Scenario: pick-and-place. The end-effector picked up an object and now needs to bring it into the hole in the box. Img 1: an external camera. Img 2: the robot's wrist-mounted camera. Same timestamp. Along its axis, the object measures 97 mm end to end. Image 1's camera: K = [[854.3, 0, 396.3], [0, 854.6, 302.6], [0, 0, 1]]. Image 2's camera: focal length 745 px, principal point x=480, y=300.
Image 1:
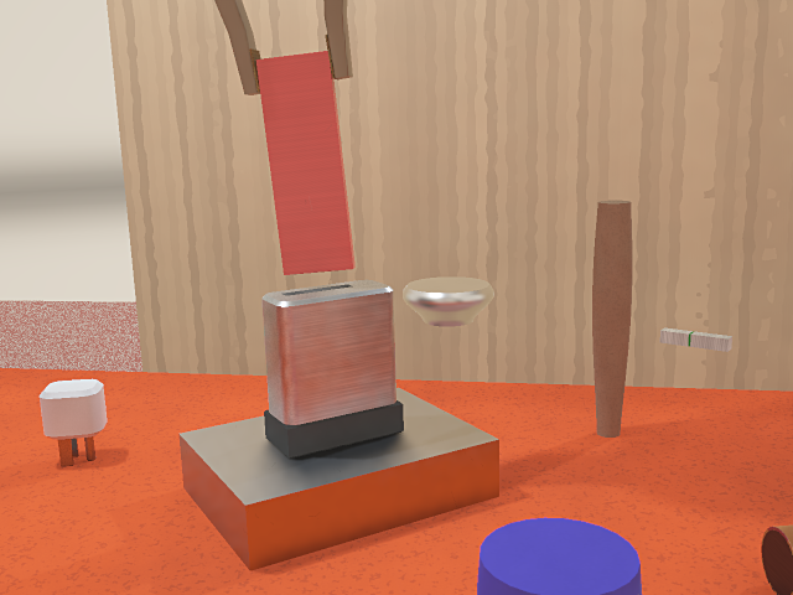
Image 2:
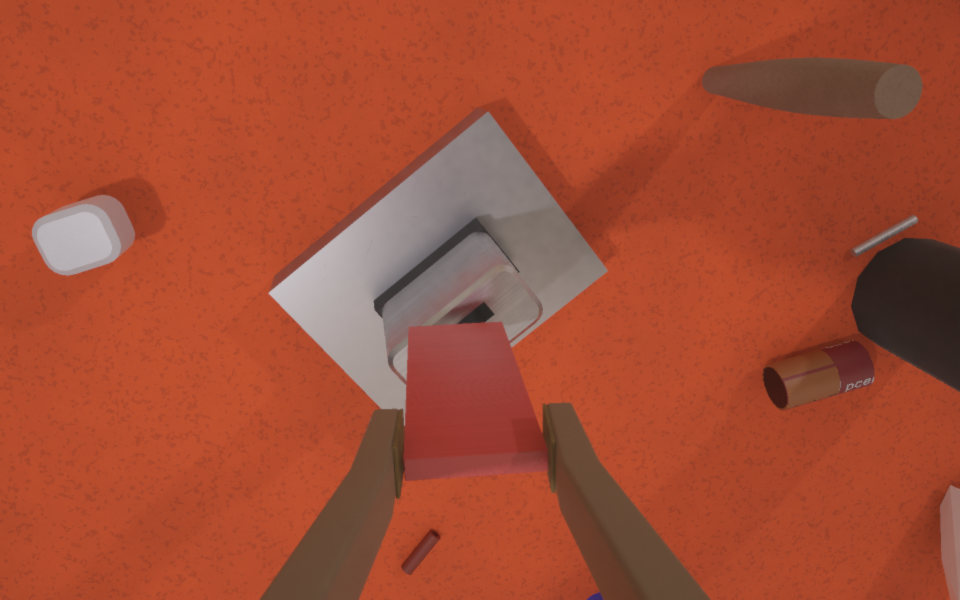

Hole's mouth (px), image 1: x=317, y=289
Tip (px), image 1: x=319, y=271
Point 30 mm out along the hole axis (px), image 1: x=314, y=224
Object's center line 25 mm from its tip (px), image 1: x=313, y=217
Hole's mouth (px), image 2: x=453, y=337
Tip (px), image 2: x=455, y=331
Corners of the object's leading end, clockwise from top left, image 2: x=408, y=326, x=502, y=321, x=502, y=335, x=409, y=340
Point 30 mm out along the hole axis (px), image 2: x=464, y=369
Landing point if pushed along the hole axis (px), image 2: x=453, y=323
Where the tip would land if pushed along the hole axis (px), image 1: x=320, y=287
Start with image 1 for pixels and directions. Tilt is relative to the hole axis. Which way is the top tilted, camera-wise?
Away from the camera.
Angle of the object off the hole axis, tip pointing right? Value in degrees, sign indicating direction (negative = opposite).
4
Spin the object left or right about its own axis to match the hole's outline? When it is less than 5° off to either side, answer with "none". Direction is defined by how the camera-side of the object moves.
Right
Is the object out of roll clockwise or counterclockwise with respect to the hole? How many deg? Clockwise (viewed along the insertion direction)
36° clockwise
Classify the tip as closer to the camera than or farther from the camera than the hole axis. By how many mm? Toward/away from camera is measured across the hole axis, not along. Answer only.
5 mm farther
